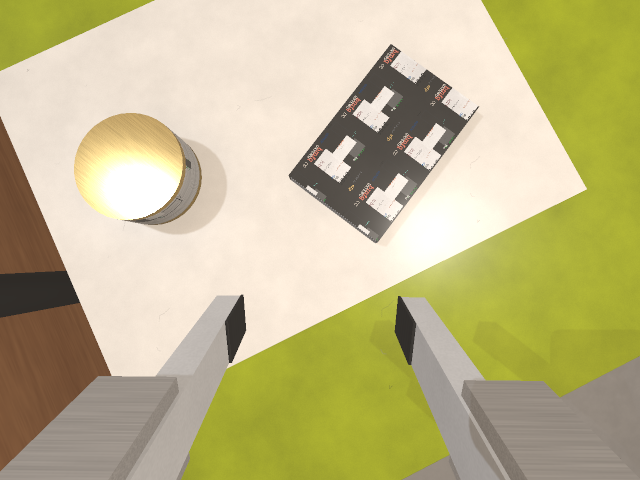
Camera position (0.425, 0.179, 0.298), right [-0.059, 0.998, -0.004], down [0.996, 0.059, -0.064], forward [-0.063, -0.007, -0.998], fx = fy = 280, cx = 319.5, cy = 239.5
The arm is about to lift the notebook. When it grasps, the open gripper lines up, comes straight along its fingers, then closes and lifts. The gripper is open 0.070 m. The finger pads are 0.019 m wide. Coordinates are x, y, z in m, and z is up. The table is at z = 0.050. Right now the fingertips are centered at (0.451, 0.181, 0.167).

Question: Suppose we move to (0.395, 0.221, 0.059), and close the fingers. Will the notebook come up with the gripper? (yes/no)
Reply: no

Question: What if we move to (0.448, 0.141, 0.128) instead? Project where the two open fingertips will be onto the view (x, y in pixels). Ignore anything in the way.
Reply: (197, 291) and (314, 292)

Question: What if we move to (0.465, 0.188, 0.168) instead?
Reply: (258, 345) and (411, 347)
